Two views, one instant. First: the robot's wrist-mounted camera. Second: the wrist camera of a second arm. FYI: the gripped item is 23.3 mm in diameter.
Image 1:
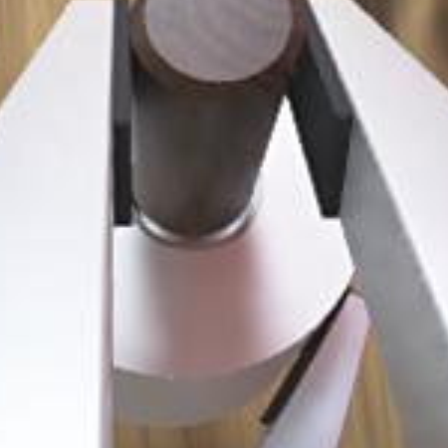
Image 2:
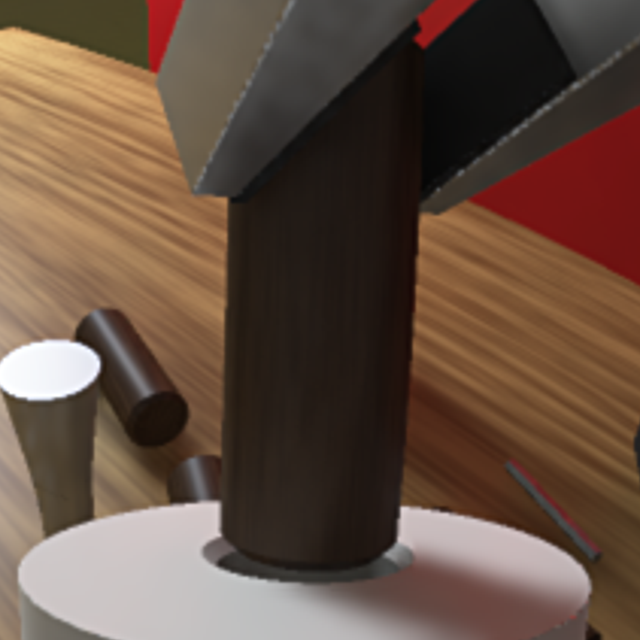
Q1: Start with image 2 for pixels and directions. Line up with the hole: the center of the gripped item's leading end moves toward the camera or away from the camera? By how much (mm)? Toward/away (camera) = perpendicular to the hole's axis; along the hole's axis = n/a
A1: 0 mm

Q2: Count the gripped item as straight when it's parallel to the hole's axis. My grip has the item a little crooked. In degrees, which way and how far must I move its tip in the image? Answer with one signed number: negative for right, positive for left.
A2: -1.9°

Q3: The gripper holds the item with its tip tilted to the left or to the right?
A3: The tip is tilted to the left.

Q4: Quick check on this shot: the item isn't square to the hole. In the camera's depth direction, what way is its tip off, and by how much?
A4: Away from the camera, 4.3°

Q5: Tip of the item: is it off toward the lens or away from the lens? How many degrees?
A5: Away from the lens, 4.3°

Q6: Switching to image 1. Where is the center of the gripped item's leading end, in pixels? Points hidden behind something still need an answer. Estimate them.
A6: (192, 183)

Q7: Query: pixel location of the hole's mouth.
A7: (193, 184)

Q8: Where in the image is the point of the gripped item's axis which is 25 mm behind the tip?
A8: (200, 134)

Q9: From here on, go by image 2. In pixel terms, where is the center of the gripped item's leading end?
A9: (307, 545)

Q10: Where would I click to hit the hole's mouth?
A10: (308, 551)

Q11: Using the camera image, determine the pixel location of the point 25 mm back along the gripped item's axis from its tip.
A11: (318, 354)

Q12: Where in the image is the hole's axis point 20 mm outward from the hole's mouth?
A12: (311, 399)

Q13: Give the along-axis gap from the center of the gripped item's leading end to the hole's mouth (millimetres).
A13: 1

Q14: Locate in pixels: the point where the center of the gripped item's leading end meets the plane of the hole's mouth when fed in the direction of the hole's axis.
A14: (307, 552)

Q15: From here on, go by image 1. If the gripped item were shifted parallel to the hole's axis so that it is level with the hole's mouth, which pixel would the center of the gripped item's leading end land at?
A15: (192, 185)
